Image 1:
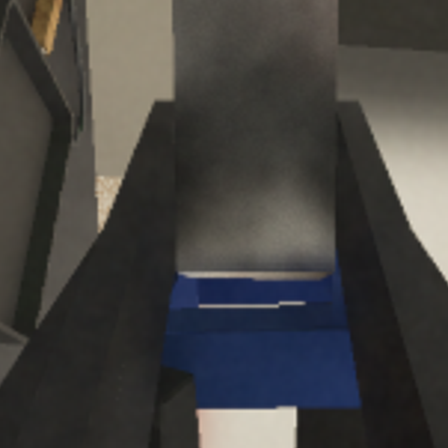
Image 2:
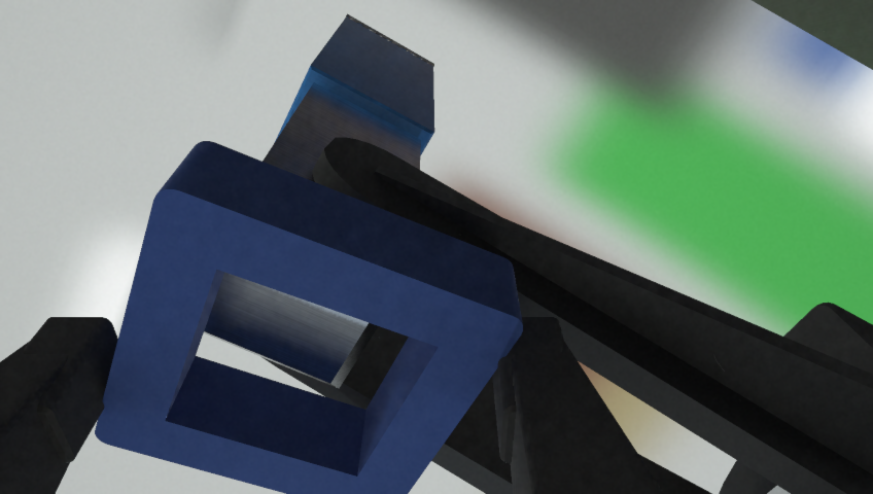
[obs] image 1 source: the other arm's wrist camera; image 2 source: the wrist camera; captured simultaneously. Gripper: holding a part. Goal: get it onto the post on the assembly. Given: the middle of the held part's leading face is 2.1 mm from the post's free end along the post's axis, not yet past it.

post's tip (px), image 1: (256, 251)
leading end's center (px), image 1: (255, 271)
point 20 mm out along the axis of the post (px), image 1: (256, 361)
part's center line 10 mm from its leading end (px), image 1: (260, 328)
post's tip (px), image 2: (293, 304)
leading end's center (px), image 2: (312, 321)
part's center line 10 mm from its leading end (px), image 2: (298, 375)
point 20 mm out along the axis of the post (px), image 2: (259, 406)
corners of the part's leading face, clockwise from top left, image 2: (197, 133), (518, 262), (393, 454), (130, 374)
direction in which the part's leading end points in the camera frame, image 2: [0.00, -0.54, 0.84]
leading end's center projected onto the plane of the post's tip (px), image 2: (314, 312)
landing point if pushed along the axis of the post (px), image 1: (255, 259)
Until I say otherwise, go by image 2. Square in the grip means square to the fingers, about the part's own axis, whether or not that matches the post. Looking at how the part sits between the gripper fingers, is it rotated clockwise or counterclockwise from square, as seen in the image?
Clockwise
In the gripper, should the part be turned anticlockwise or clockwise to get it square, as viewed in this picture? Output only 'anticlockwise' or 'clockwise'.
anticlockwise
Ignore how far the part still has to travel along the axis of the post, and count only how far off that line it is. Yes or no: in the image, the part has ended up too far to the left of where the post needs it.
No
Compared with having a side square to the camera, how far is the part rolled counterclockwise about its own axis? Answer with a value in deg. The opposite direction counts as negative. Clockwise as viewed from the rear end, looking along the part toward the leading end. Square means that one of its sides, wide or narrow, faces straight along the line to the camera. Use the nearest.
-8
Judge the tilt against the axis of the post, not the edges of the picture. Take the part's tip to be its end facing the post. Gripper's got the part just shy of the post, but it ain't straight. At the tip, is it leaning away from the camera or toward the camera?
Toward
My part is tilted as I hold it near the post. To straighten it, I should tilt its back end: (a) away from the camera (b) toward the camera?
b
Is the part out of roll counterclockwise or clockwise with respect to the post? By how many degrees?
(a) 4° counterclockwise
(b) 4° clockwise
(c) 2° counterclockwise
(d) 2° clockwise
a
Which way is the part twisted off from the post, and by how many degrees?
Counterclockwise, 4°
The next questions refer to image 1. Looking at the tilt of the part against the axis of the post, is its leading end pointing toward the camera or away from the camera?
away
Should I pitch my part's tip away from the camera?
No.
